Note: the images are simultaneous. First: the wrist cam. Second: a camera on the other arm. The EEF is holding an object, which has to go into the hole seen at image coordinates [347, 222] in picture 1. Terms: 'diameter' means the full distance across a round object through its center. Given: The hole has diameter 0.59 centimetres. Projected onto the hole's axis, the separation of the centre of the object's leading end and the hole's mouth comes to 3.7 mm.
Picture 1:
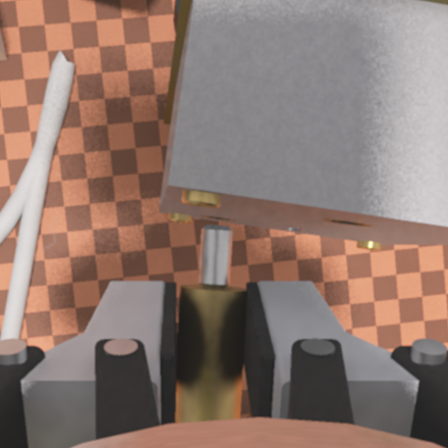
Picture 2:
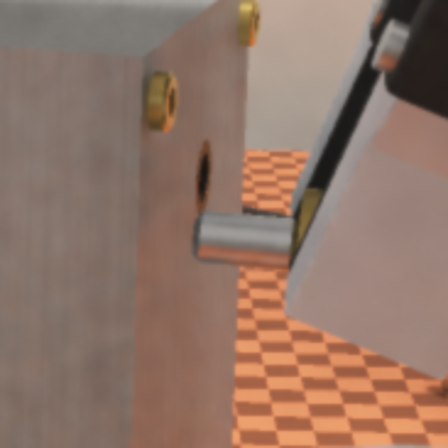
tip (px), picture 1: [217, 225]
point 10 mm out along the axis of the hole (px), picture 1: [338, 278]
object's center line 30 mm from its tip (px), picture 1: [207, 393]
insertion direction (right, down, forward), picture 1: [0.14, -0.99, -0.04]
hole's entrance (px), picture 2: [203, 177]
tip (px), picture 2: [194, 236]
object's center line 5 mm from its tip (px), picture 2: [242, 240]
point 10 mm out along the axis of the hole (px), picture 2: [288, 185]
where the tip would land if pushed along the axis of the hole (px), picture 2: [159, 232]
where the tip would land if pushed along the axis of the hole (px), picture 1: [220, 204]
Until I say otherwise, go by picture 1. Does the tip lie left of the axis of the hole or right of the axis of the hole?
left
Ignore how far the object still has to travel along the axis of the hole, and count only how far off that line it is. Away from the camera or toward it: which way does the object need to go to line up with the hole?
away
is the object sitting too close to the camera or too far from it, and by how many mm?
too close to the camera, 4.2 mm
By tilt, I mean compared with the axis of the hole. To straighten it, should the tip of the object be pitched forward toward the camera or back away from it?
The tip should be pitched back away from the camera.
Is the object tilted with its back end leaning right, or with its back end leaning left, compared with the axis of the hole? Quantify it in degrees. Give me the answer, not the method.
right, 5°
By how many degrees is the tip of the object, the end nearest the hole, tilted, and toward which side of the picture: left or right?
5° to the left
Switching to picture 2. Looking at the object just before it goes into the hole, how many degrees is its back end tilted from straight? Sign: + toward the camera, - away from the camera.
-5°
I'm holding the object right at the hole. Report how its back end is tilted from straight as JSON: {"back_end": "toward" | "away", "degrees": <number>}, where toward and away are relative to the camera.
{"back_end": "away", "degrees": 5}
